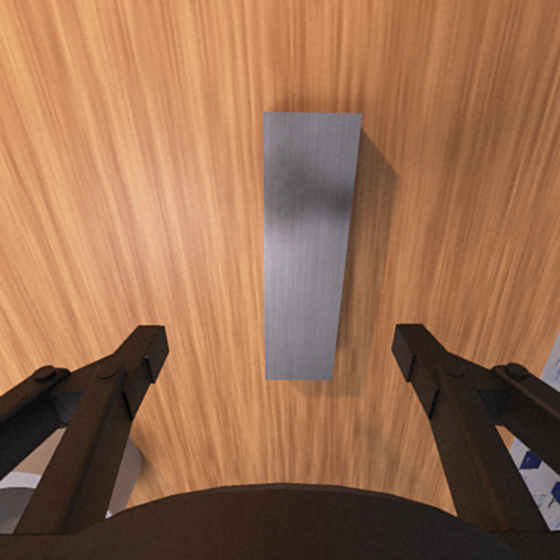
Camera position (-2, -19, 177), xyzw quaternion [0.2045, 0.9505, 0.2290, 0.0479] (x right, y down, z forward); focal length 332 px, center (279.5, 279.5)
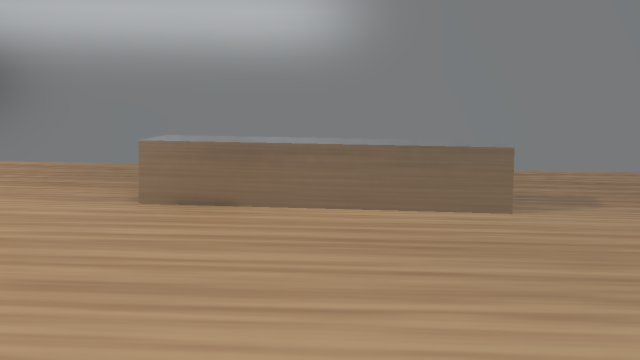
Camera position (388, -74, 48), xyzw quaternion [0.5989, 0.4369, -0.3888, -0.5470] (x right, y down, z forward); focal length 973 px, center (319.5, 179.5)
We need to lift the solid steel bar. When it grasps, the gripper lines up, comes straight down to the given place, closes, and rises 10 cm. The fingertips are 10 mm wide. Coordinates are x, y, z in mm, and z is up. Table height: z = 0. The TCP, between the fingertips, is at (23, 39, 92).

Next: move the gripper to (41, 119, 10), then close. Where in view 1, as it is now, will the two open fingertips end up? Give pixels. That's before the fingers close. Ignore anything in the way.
(251, 361) and (361, 360)

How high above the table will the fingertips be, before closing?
10 mm

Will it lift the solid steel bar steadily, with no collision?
No.

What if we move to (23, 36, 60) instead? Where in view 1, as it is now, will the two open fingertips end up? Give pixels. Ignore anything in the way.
(187, 283) and (366, 282)

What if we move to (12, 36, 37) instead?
(221, 249) and (378, 248)
